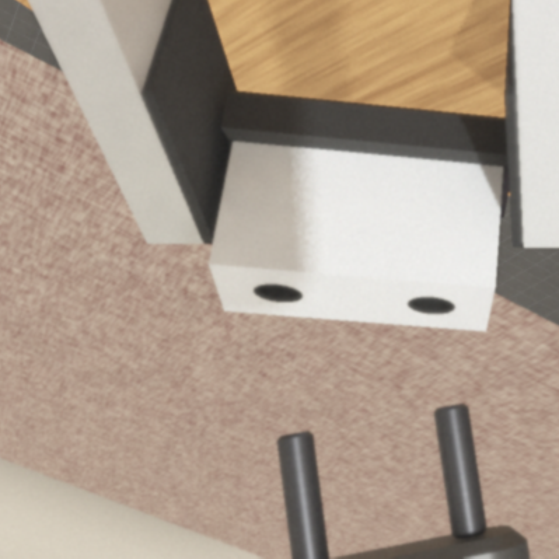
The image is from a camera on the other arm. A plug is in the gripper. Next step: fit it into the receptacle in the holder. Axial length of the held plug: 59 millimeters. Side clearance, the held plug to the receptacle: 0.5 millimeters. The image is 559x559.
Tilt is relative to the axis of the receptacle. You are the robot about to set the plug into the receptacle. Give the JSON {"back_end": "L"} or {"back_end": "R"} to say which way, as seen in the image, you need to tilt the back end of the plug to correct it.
{"back_end": "L"}
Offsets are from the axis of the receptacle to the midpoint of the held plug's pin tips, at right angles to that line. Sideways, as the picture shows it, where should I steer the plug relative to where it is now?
Further left
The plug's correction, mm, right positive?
-4.0 mm
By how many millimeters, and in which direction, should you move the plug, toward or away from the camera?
3.1 mm toward the camera
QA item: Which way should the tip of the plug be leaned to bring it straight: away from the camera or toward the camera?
The tip should be leaned 16° away from the camera.
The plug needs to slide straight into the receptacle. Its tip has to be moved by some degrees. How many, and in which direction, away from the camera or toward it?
16 degrees, away from the camera.
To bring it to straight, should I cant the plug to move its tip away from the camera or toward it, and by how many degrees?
Tip away from the camera, 16°
